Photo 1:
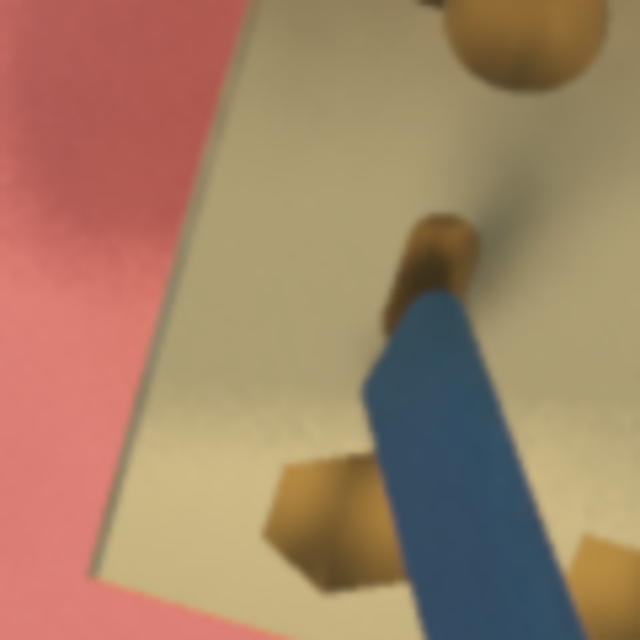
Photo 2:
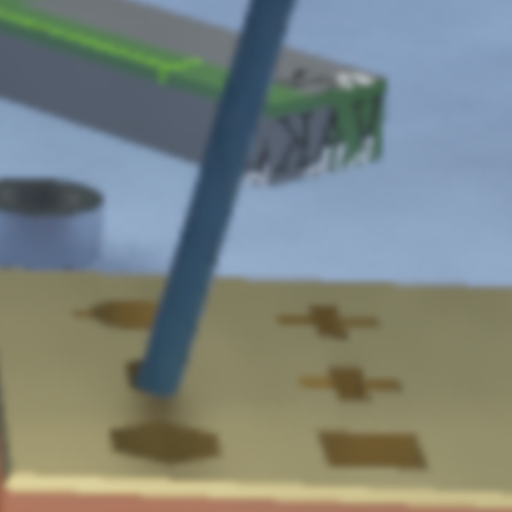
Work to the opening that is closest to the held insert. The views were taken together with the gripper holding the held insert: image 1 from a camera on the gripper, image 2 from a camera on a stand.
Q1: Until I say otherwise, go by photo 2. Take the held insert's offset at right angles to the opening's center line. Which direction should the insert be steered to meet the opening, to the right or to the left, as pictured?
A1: It should be steered to the left.

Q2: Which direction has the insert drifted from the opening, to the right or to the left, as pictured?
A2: It has drifted to the right.

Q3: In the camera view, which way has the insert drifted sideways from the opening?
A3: To the right

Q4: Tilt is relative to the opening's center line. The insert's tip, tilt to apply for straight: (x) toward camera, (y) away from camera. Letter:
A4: y

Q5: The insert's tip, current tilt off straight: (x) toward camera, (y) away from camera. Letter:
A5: x

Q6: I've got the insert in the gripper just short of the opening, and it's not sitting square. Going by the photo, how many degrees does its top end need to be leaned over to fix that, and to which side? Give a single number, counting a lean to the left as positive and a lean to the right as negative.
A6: 12°

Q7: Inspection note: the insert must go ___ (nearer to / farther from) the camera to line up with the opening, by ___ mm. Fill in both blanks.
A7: Farther from, 5.4 mm

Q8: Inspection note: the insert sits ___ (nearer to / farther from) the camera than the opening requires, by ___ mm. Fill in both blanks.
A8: Nearer to, 5.4 mm
